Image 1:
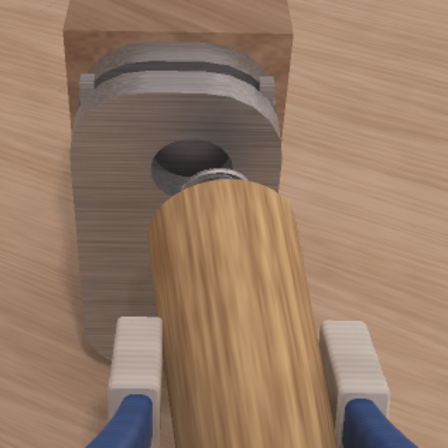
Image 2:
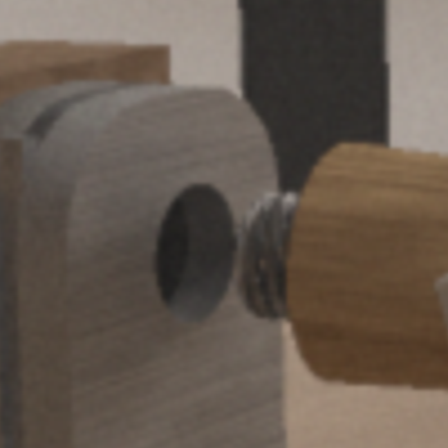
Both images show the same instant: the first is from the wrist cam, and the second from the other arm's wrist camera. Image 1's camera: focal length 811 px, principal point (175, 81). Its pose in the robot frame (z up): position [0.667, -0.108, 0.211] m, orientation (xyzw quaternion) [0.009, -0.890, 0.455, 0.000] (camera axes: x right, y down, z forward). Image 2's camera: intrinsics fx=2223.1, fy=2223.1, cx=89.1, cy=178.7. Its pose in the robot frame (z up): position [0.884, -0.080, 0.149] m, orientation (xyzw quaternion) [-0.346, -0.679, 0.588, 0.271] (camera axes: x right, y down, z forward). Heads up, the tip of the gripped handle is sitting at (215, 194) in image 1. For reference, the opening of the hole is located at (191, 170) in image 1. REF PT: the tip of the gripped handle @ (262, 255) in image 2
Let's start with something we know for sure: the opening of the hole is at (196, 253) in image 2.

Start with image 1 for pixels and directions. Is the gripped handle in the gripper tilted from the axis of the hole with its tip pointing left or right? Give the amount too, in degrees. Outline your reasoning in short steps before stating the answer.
Tip at (215, 194)
50 mm back along its center line: (251, 419)
If it were straight, that would be at (223, 418)
The difference has a component of 28.3 px right
At about 6.42 px/mm, that's 28.3 / 6.42 = 4.4 mm
Its back end leans asin(4.4 / 50) = 5° that way, so its tip points left
Final answer: Left, 5°

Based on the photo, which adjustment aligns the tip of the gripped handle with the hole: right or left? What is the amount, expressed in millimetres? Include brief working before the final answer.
Tip at (215, 194), hole at (191, 170)
Gap along the axis ≈ 6.5 mm
Pushed straight in, it lands at (214, 173)
Its miss has a component of 23.1 px right
Scale that way ≈ 4.72 px/mm
Offset = 23.1 / 4.72 = 4.9 mm
Final answer: Left, 4.9 mm

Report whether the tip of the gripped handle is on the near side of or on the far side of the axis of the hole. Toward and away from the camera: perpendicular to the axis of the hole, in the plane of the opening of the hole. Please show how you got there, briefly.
Image 1: tip at (215, 194), hole at (191, 170)
Image 2: tip at (262, 255), hole at (196, 253)
Let g be the gap along the axis, d the offset away from image 1's camera, and s the offset to the right in image 1
s ≈ 4.9 mm
In image 1 it looks 4.8 mm out along the axis: 0.67 g + 0.74 d - 0.02 s = 4.8
In image 2 it looks -0.6 mm across the axis (down is positive): 0.96 d - 0.28 s = -0.6
Solving: g = 6.4 mm, d = 0.8 mm
Final answer: Far side

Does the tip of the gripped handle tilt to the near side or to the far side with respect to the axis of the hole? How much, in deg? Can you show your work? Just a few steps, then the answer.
Tip at (215, 194)
50 mm back along its center line: (251, 419)
If it were straight, that would be at (223, 418)
The difference has a component of 2.6 px to the far side
At about 3.64 px/mm, that's 2.6 / 3.64 = 0.7 mm
Its back end leans asin(0.7 / 50) = 1° that way, so its tip points to the near side
Final answer: Near side, 1°
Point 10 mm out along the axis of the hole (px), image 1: (191, 204)
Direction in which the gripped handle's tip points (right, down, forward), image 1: [-0.07, -0.59, 0.80]
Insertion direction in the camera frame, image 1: [0.02, -0.59, 0.81]
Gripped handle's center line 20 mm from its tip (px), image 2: (411, 269)
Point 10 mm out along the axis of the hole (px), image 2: (264, 260)
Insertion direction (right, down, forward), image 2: [-0.79, -0.07, 0.61]
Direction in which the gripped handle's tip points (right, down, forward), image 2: [-0.84, -0.07, 0.54]
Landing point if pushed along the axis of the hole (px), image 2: (219, 250)

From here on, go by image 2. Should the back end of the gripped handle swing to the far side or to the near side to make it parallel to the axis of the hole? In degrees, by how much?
Near side, 5°
